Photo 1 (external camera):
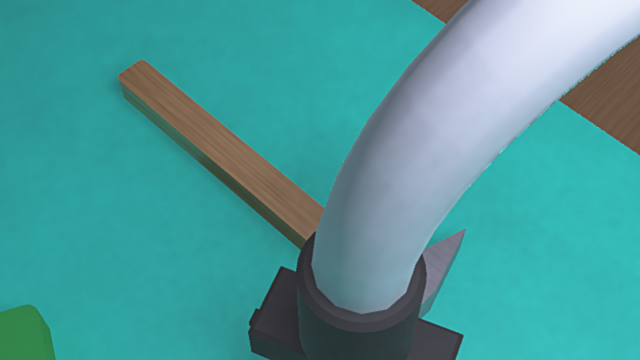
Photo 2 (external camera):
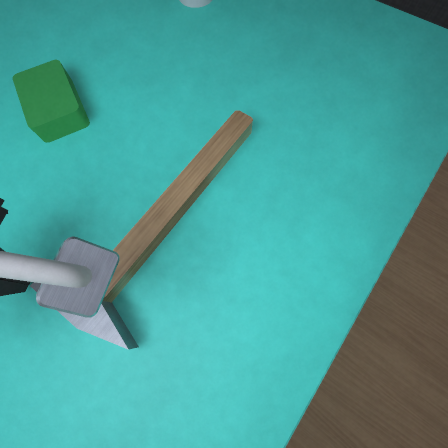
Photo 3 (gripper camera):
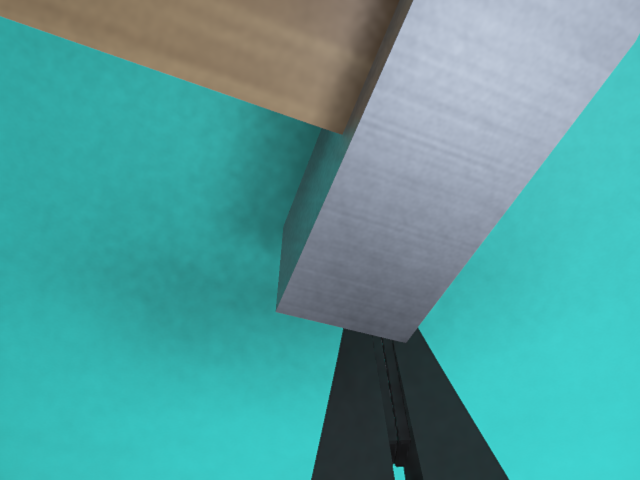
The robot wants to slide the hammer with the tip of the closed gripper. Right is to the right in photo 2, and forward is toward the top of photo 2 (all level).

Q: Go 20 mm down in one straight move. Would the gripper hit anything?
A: Yes.
